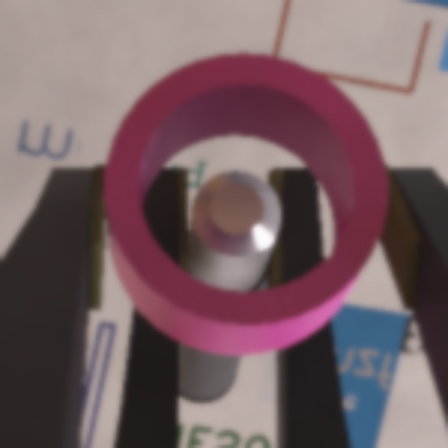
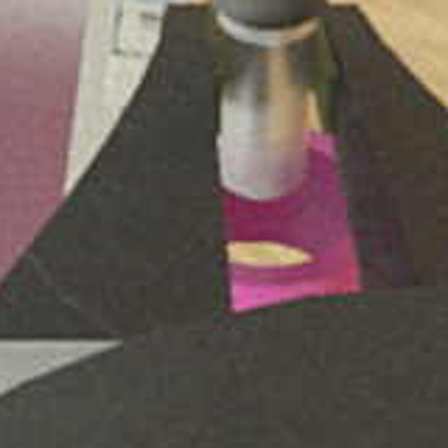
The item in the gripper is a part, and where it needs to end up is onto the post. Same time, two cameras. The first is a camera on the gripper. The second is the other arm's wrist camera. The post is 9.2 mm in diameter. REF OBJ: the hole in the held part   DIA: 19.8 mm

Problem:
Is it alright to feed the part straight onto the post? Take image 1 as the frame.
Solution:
Yes. It's lined up and straight, so push it straight on.
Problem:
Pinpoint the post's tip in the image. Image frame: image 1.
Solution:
(237,208)
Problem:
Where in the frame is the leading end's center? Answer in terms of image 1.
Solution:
(236,228)
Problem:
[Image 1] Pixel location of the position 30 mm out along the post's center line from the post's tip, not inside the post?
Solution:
(258,113)
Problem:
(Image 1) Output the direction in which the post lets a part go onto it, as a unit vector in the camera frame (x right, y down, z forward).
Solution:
[0.00, 0.28, 0.96]
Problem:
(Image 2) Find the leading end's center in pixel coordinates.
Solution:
(262,197)
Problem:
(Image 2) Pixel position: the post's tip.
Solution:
(260,181)
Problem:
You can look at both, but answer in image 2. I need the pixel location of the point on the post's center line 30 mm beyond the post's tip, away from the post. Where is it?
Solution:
(250,378)
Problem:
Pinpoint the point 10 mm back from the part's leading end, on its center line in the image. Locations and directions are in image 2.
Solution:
(259,267)
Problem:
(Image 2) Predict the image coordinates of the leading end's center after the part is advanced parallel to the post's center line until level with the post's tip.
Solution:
(262,195)
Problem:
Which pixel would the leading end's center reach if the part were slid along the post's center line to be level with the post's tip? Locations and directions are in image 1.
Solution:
(236,229)
